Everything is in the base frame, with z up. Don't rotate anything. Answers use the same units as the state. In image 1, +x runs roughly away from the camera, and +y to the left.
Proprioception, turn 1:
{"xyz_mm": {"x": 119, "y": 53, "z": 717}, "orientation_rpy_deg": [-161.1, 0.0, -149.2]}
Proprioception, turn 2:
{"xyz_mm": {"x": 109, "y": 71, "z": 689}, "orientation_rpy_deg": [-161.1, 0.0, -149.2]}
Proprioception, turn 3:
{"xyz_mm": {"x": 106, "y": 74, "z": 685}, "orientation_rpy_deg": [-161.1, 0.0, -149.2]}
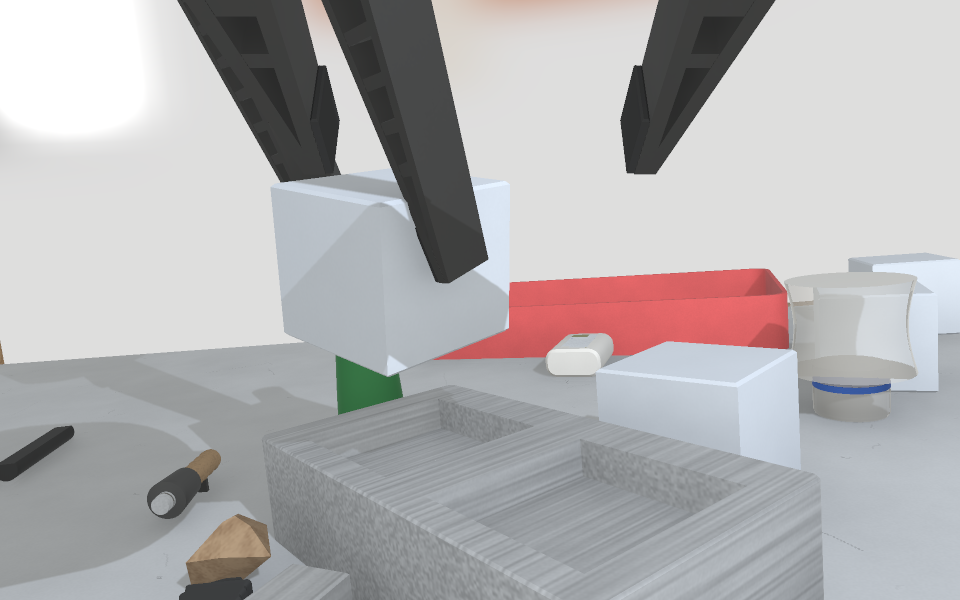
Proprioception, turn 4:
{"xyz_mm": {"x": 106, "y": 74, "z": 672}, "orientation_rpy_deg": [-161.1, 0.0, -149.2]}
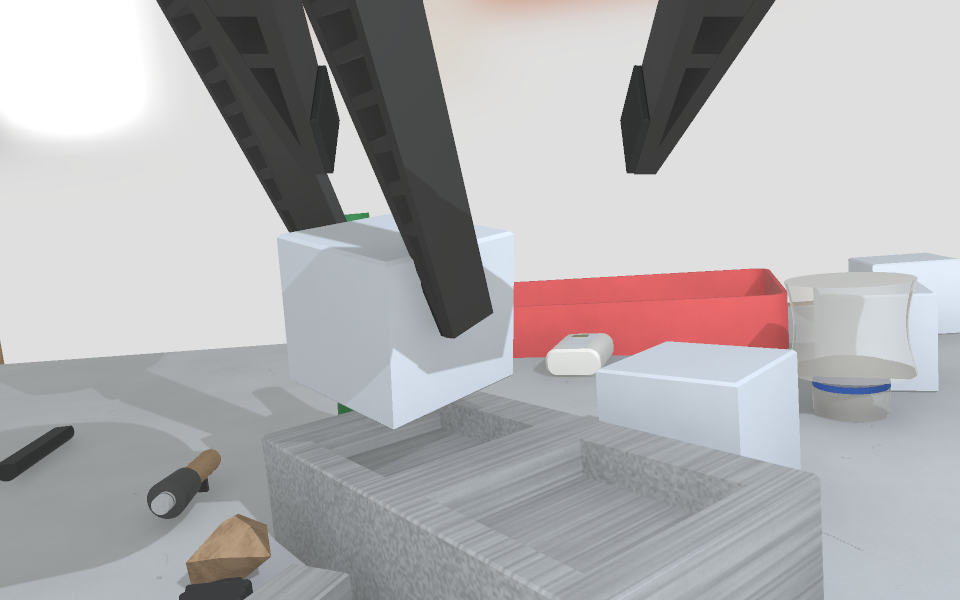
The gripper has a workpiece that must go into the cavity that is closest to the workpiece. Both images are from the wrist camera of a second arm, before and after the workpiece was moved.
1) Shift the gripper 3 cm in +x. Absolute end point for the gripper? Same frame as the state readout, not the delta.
{"x": 136, "y": 74, "z": 672}
